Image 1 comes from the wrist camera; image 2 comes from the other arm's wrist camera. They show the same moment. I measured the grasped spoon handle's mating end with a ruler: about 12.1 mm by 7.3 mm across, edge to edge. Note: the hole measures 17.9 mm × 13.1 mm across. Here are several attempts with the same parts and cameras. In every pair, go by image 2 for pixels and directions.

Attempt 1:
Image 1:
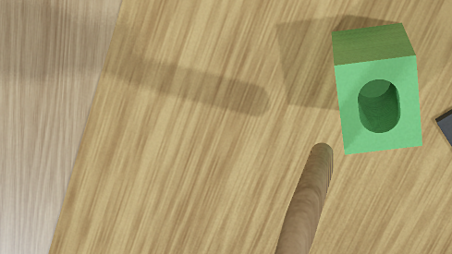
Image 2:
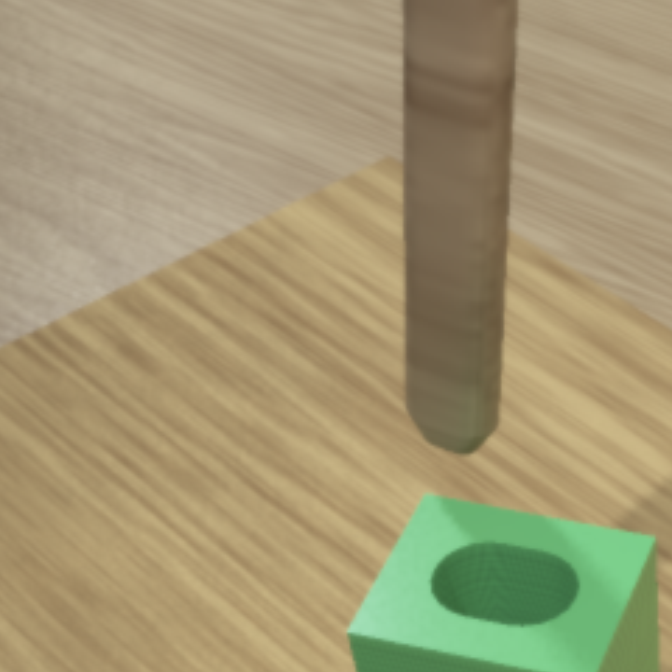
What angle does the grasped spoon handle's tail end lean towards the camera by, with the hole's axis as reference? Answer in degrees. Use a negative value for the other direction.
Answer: -2.4

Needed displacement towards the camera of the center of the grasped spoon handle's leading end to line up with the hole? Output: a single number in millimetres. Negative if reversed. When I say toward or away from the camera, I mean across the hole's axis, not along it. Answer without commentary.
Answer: 23
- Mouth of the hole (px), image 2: [504, 583]
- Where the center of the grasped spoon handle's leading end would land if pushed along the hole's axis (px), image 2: [454, 460]
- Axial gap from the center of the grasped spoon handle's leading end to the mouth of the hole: 3 mm

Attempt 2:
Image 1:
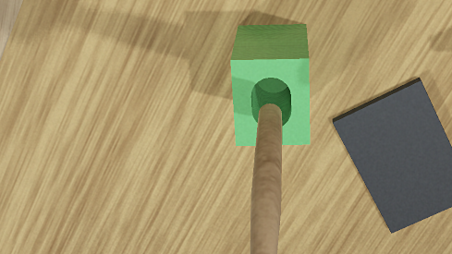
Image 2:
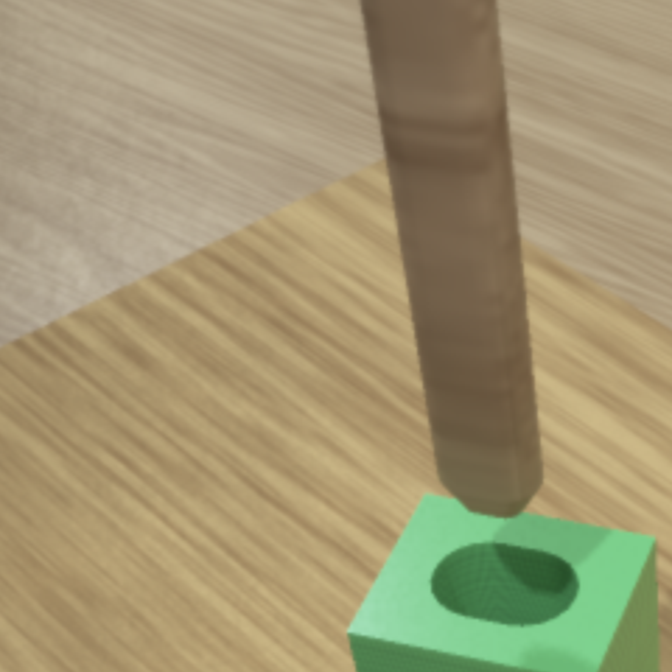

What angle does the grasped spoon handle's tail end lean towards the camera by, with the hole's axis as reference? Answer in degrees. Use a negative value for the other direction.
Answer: 0.0

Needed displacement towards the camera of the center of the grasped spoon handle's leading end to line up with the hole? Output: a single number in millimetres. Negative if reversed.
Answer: 0
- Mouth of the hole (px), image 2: [504, 583]
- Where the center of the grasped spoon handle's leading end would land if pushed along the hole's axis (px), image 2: [504, 583]
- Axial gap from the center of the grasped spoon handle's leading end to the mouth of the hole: 12 mm

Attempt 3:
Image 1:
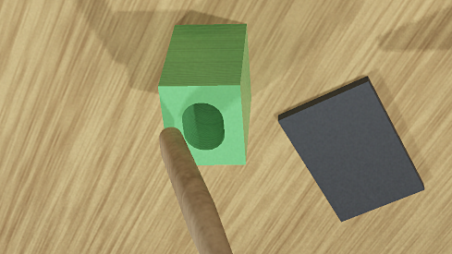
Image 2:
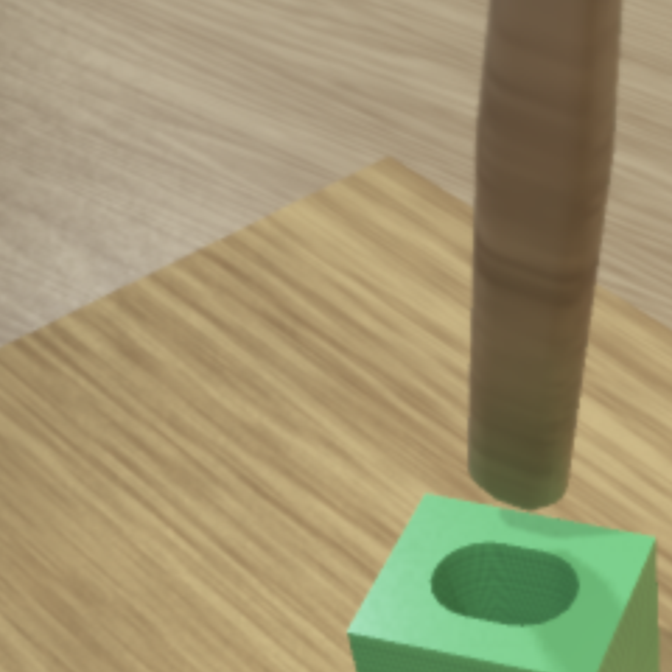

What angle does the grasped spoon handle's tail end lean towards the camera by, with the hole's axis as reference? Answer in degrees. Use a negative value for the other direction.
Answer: 20.8

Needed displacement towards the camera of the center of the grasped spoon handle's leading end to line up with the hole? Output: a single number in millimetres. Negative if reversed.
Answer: 10
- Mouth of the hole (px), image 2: [504, 583]
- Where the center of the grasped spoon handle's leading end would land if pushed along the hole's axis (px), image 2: [520, 525]
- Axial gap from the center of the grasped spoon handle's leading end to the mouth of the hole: 5 mm

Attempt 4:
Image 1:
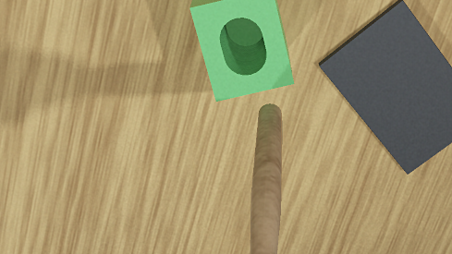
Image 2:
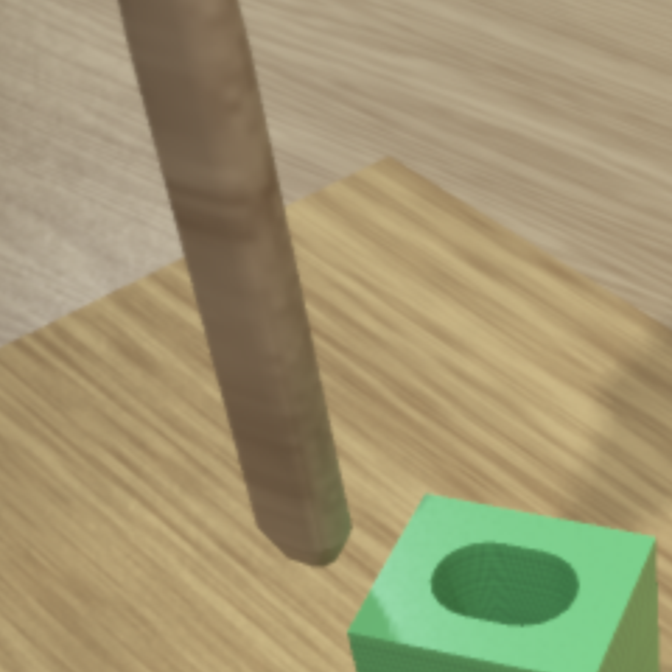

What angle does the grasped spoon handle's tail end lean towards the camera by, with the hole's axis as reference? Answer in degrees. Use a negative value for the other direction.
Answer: -3.1

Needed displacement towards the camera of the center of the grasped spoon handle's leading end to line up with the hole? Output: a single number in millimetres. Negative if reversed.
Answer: 9
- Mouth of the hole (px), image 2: [504, 583]
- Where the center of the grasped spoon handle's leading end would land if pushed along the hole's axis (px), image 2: [313, 564]
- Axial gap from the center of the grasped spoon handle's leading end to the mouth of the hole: 2 mm

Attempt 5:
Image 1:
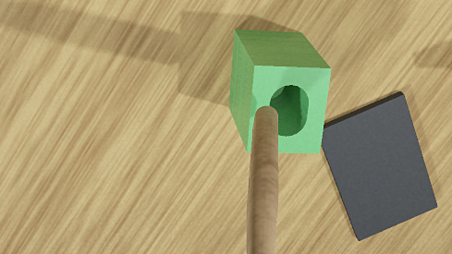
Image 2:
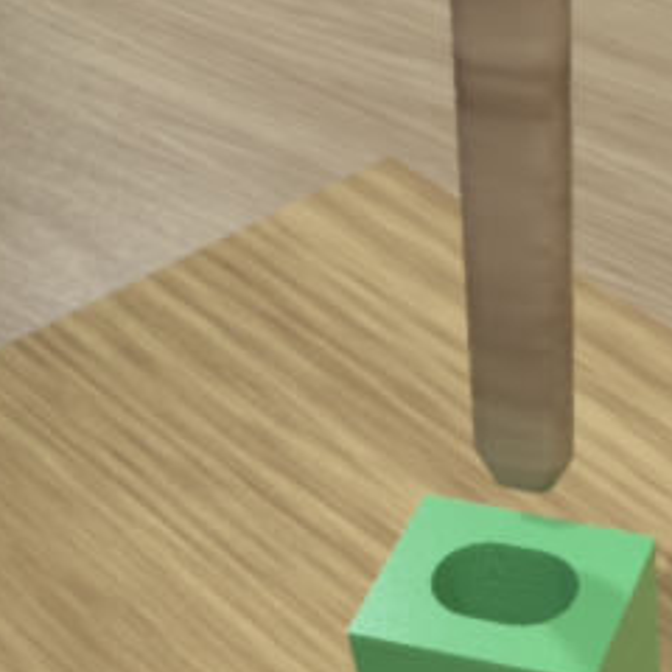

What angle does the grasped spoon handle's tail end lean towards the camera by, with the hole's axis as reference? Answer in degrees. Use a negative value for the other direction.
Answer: -10.6

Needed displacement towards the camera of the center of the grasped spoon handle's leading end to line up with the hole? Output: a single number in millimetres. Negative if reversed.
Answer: 8
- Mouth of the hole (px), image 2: [504, 583]
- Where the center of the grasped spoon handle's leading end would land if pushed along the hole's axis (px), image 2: [530, 533]
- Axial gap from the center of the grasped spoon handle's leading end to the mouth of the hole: 8 mm

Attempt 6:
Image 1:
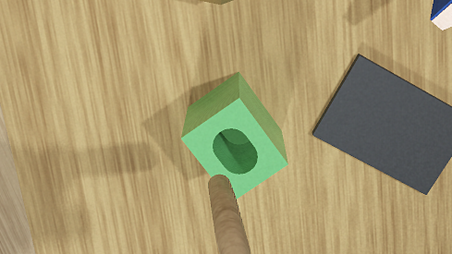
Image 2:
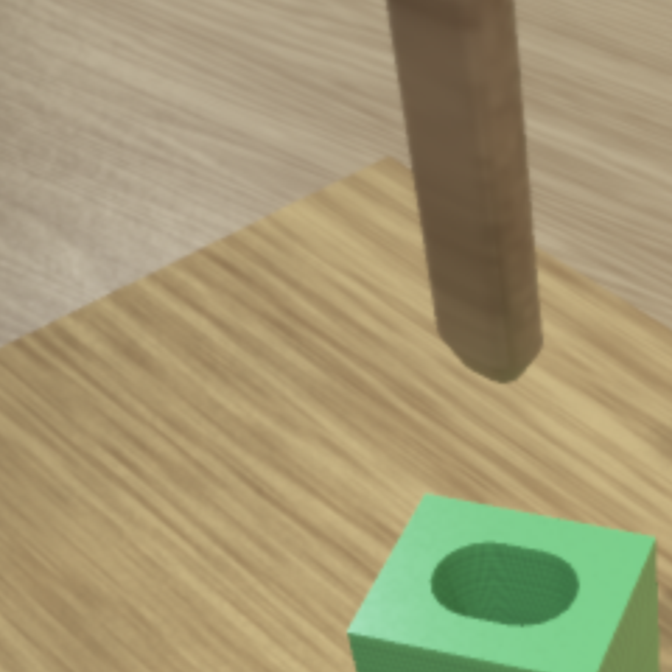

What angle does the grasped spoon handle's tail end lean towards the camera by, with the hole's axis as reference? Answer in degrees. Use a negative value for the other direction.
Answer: 8.0

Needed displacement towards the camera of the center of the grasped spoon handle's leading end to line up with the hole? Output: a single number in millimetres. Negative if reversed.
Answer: 6
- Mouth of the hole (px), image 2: [504, 583]
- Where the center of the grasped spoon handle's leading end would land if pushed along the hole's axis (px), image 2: [515, 548]
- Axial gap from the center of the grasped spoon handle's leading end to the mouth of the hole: 26 mm
